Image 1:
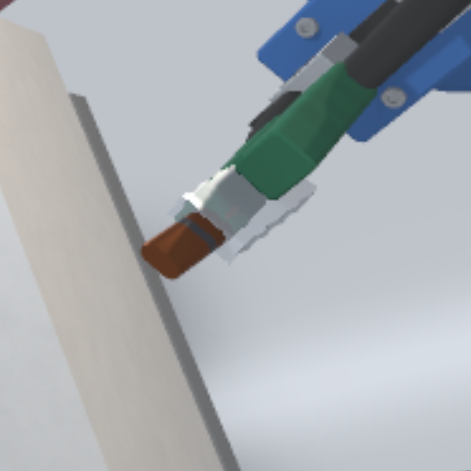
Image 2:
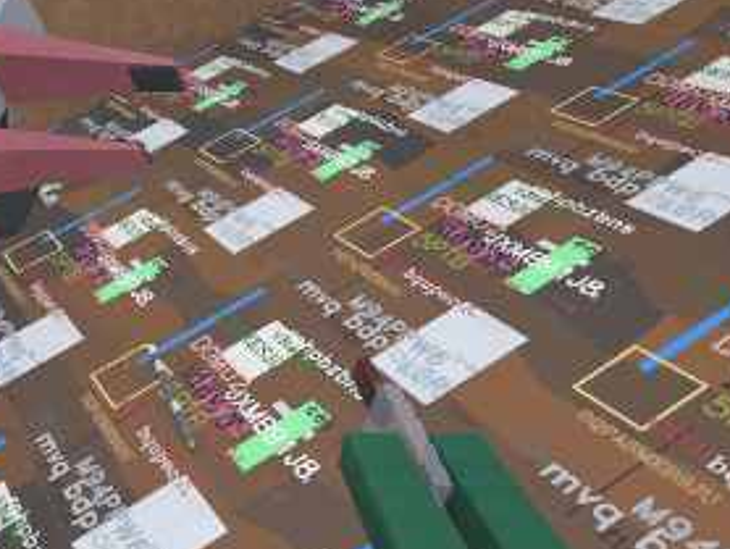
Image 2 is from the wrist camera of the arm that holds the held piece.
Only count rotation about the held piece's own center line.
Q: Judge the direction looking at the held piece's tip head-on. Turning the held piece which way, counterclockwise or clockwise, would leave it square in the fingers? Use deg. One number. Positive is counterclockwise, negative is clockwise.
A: -9
